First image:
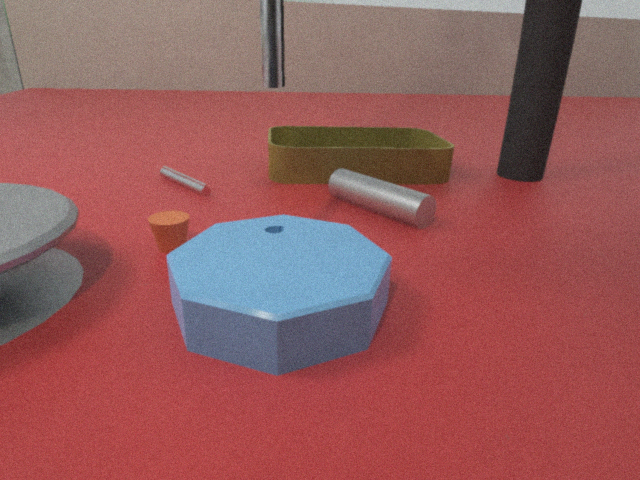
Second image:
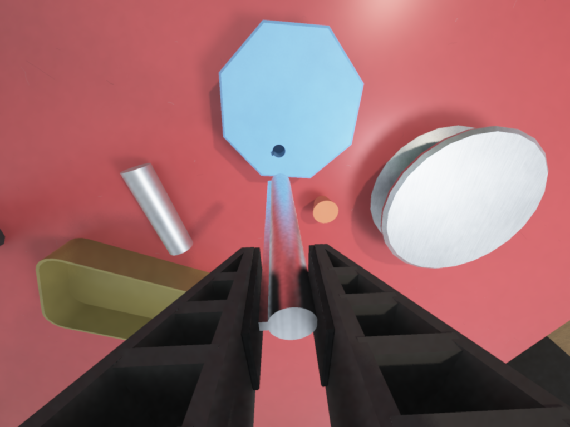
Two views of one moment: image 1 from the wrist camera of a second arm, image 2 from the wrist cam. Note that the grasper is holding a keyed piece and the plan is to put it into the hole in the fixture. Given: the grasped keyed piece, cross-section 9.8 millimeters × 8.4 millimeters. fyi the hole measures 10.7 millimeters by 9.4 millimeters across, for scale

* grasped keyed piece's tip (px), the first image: [272, 86]
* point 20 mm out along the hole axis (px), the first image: [273, 191]
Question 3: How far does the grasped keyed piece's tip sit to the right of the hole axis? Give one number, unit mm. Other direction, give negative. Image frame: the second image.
+0.5
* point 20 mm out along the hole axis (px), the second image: [278, 157]
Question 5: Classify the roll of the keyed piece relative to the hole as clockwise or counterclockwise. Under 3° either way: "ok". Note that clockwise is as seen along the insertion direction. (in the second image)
clockwise
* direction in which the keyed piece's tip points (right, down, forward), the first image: [-0.02, 0.91, 0.42]
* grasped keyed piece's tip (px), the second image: [280, 182]
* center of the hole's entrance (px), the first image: [274, 229]
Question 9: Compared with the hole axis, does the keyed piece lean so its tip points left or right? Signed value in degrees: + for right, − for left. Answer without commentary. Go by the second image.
-1
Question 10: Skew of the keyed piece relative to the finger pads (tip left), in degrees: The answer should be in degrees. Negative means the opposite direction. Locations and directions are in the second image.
+1
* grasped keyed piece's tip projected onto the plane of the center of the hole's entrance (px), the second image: [279, 150]
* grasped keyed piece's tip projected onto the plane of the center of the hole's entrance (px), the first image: [273, 230]
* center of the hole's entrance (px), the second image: [278, 151]
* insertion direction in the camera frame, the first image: [-0.03, 0.91, 0.41]
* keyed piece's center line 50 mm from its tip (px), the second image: [286, 252]
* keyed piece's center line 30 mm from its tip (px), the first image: [270, 9]
